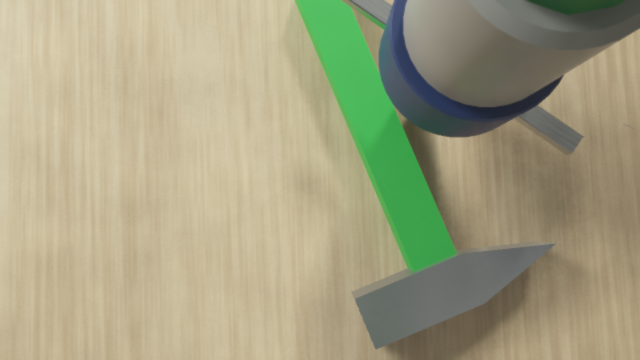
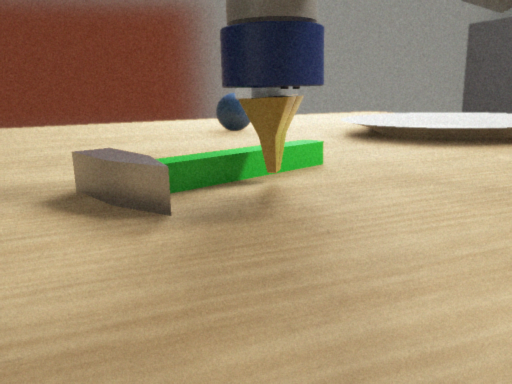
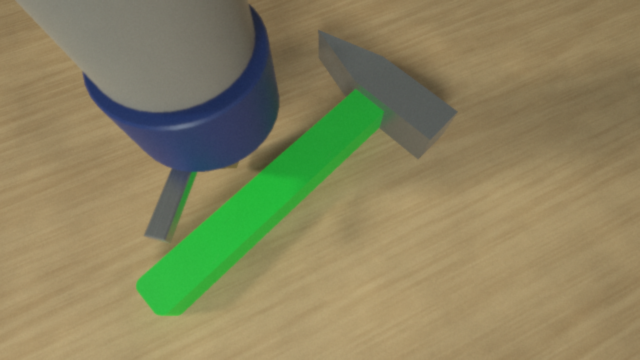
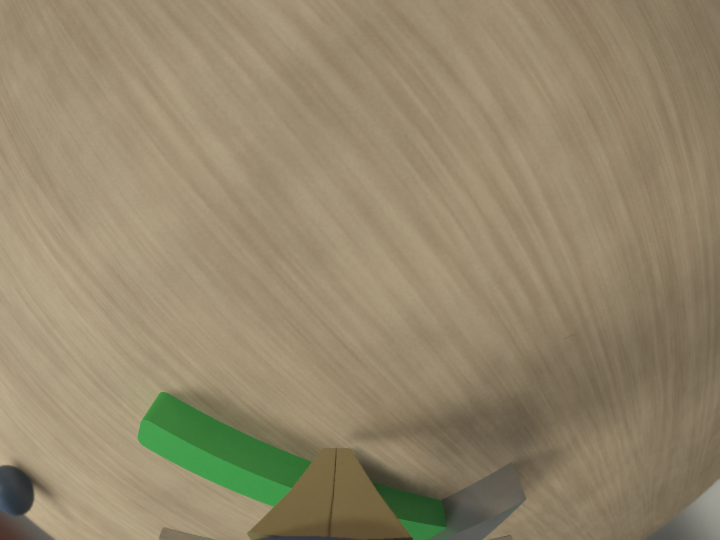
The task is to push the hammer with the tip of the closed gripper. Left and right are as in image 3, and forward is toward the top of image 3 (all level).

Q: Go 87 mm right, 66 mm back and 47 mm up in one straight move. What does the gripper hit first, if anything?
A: The hammer
